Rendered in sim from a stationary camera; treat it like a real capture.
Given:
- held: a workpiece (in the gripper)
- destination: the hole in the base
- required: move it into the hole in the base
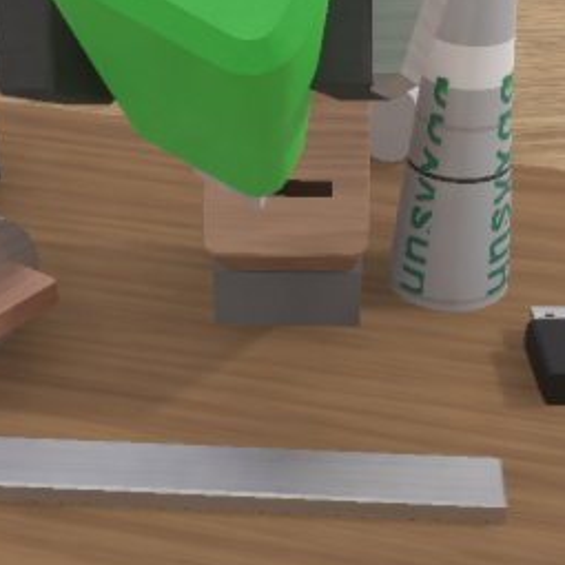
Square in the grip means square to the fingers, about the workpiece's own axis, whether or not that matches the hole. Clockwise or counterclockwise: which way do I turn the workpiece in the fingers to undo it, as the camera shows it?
counterclockwise
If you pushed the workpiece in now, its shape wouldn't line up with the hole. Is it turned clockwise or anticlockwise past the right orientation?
It's turned clockwise past it.
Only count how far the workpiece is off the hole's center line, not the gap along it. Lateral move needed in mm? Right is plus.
12.0 mm
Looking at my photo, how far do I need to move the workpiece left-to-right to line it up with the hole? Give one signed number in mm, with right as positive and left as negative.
+12.0 mm
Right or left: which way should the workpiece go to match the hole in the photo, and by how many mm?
Right, 12.0 mm
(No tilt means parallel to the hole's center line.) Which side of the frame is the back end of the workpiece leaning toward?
Right
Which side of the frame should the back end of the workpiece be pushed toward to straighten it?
Left
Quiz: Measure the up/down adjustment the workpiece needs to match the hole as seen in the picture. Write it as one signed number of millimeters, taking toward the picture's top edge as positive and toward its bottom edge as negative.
+3.9 mm
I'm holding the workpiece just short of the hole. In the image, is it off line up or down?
down
